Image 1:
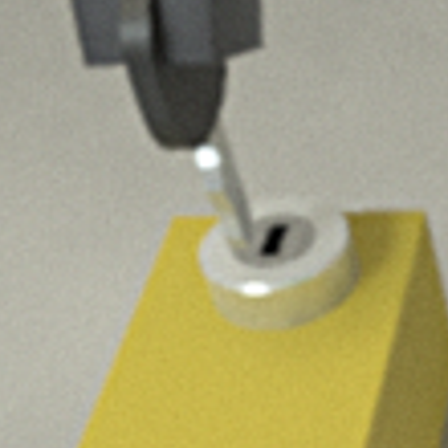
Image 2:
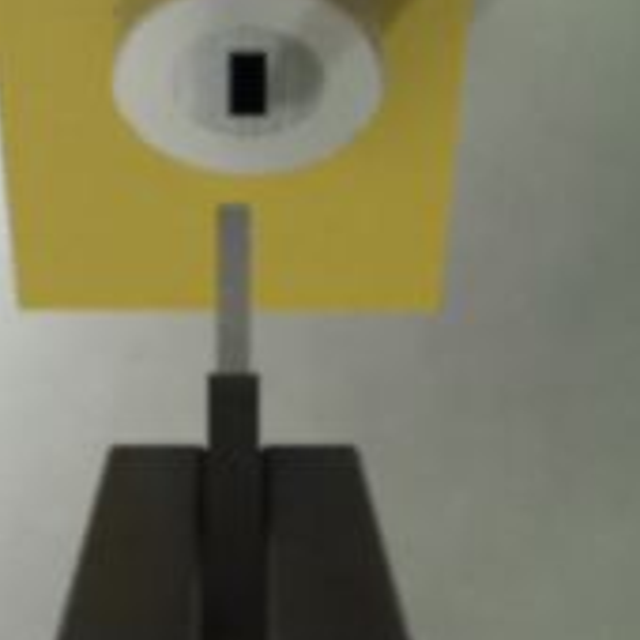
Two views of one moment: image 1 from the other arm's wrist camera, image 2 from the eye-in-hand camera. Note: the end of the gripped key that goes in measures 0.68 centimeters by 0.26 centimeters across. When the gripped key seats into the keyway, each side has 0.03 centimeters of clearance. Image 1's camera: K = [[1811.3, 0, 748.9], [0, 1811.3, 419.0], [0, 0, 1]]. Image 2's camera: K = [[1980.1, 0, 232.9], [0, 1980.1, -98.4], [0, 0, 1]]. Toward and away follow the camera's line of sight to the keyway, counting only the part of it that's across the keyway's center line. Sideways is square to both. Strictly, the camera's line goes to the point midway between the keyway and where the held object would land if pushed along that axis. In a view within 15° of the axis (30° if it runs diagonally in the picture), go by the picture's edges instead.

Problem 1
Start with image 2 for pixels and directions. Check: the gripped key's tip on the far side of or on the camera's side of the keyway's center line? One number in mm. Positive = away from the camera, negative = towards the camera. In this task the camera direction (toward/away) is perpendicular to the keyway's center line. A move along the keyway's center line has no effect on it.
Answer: 8.4
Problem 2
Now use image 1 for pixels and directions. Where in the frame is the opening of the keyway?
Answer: (273, 240)
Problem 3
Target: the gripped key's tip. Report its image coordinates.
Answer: (242, 243)
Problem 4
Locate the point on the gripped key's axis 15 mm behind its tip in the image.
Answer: (214, 158)
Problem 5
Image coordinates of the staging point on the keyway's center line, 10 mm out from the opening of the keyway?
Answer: (257, 187)
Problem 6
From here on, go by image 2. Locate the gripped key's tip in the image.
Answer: (233, 210)
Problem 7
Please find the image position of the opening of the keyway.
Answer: (247, 83)
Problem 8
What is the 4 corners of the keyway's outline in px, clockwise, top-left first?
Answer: (227, 51), (267, 51), (266, 115), (227, 115)
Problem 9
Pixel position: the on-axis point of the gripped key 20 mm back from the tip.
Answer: (233, 414)
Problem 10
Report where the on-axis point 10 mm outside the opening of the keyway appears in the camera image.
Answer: (248, 174)
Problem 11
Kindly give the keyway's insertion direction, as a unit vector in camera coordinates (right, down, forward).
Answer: [0.00, -0.64, 0.77]
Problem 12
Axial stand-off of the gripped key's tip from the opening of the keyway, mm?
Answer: 6.3 mm
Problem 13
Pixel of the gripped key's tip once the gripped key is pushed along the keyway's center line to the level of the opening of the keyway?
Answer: (233, 154)
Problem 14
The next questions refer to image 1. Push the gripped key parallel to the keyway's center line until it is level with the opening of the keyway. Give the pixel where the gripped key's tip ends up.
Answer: (253, 277)
